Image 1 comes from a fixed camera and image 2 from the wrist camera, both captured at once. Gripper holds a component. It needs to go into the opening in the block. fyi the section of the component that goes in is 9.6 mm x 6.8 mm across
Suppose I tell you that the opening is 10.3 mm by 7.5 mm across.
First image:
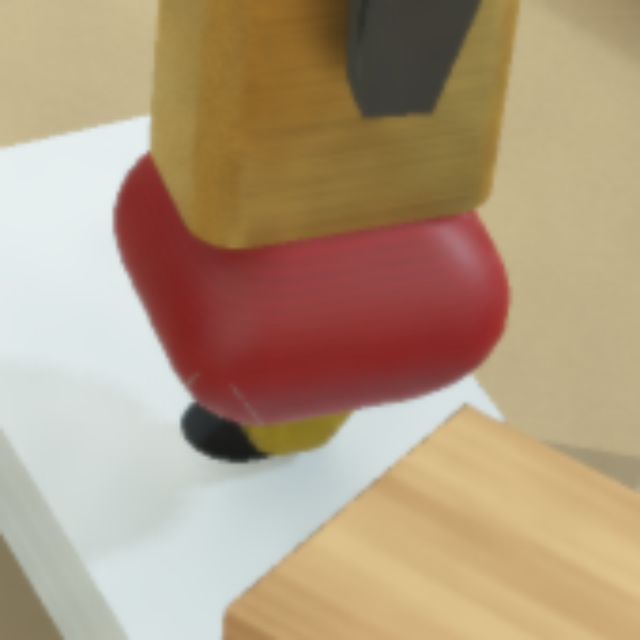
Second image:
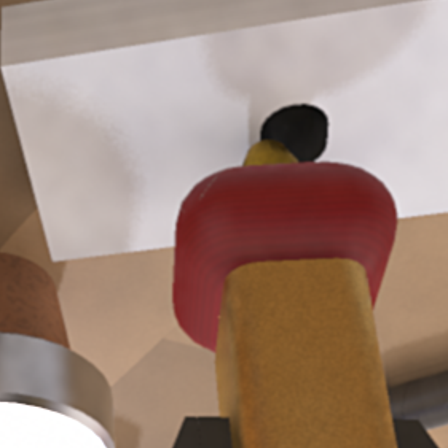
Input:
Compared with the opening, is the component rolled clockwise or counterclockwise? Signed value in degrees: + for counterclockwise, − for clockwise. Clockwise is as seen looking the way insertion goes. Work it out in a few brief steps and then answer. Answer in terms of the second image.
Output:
Across its tip, its midline runs from (245,159) to (283,157)
Matched to the opening, that would run from (245,161) to (284,156)
So it's rolled about 6° clockwise
Answer: -6

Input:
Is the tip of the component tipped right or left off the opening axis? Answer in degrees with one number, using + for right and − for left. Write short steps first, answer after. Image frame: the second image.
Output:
Tip at (264,158)
30 mm back along its center line: (293,384)
If it were straight, that would be at (299,383)
The difference has a component of 6.0 px left
At about 10.49 px/mm, that's 6.0 / 10.49 = 0.6 mm
Its rear end leans asin(0.6 / 30) = 1° that way, so its tip points right
Answer: 1

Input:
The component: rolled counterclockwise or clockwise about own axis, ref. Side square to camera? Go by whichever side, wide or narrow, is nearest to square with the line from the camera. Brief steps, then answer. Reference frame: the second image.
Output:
Across its tip, its midline runs from (245,159) to (283,157)
Square to the camera, that would run from (245,162) to (283,155)
So it's rolled about 10° clockwise
Answer: clockwise

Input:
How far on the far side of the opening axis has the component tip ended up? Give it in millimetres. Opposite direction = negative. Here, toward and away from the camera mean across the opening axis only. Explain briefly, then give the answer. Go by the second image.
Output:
The second image: tip at (264,158), opening at (293,138)
The first image: tip at (290,432), opening at (253,421)
Let g be the gap along the axis, d the offset away from the second image's camera, and s the offset to the right in the second image
s ≈ -3.4 mm
In the second image it looks 1.5 mm out along the axis: 0.73 g + 0.69 d + 0.01 s = 1.5
In the first image it looks 2.5 mm across the axis (right is positive): 0.83 d - 0.56 s = 2.5
Solving: g = 1.4 mm, d = 0.7 mm
Answer: 0.7

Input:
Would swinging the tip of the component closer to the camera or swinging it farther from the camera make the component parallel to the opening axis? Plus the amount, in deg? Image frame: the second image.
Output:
0°

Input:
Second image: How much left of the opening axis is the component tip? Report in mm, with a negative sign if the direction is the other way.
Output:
3.4

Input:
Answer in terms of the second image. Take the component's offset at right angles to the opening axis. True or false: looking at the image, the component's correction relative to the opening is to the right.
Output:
True

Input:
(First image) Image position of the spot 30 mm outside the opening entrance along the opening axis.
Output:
(284,54)

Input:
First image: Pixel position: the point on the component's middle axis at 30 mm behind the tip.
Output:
(330,66)

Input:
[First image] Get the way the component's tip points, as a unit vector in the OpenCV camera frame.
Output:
[-0.04, 0.66, 0.75]

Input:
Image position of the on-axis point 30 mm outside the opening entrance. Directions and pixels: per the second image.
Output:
(332,361)

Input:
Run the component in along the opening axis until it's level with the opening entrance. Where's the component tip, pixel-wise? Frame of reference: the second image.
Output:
(263,149)

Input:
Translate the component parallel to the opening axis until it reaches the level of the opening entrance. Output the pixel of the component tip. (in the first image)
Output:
(289,448)

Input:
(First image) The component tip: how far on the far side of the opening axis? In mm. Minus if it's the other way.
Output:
-2.4

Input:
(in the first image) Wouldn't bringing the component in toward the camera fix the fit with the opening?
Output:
No
